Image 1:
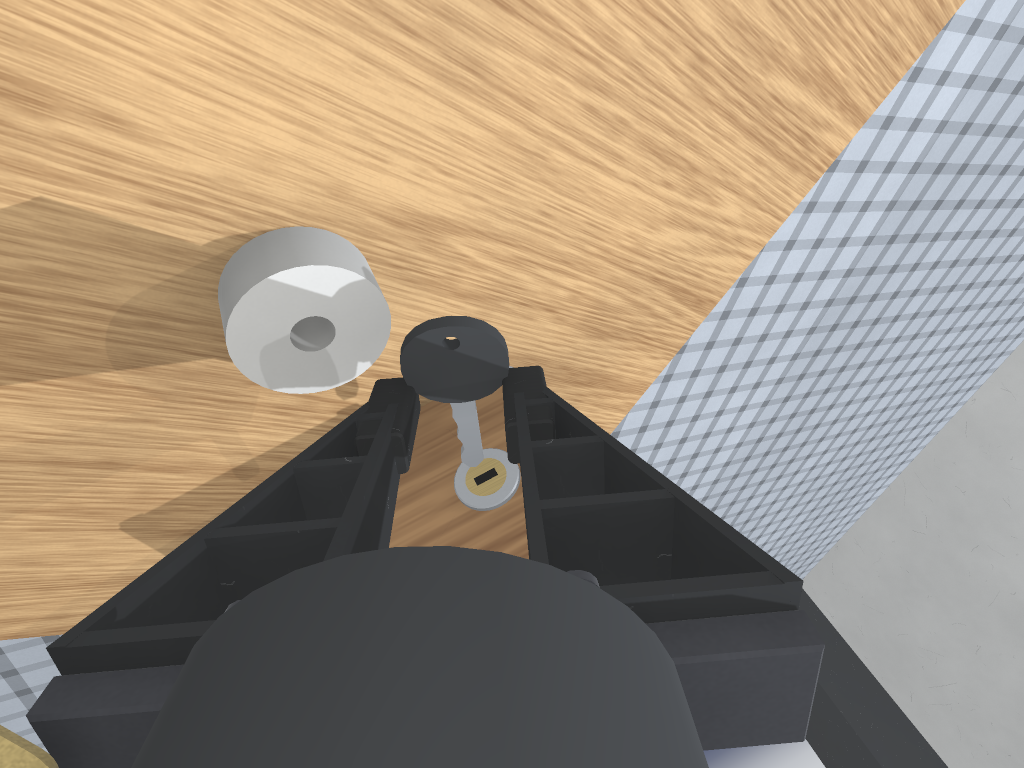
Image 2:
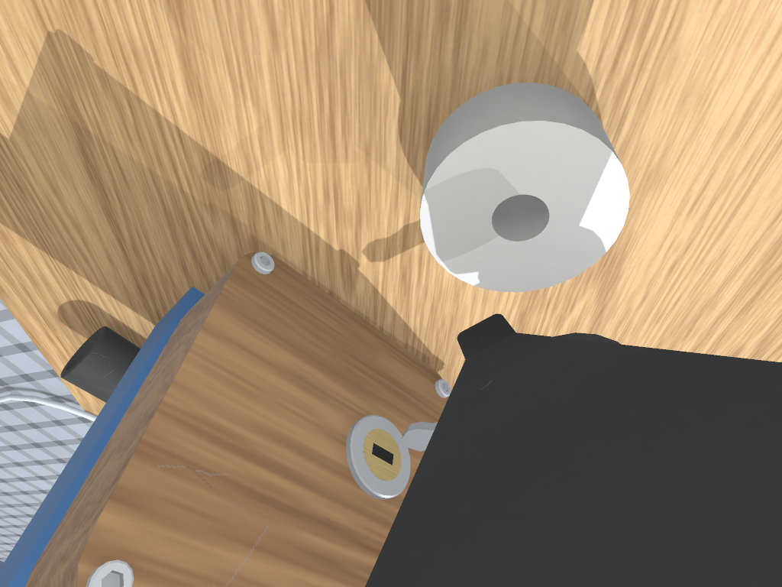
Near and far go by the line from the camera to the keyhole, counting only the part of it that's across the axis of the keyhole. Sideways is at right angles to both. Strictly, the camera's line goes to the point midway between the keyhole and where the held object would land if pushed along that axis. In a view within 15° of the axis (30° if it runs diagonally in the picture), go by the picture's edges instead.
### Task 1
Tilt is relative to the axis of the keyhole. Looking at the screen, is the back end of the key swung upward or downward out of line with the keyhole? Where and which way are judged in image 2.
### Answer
downward

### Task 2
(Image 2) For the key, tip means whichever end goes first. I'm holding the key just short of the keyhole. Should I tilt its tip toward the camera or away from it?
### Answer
Away from the camera.

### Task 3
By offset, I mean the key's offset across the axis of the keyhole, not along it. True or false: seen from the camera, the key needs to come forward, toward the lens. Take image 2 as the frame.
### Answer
False

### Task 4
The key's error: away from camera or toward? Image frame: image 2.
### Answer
Toward the camera.

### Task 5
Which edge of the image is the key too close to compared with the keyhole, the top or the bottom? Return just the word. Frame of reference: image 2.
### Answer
top

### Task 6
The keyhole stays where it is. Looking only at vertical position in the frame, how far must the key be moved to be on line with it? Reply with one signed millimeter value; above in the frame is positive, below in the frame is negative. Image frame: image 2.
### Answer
-1.1 mm

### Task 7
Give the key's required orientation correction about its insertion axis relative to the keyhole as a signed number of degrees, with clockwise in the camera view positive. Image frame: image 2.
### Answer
-20°
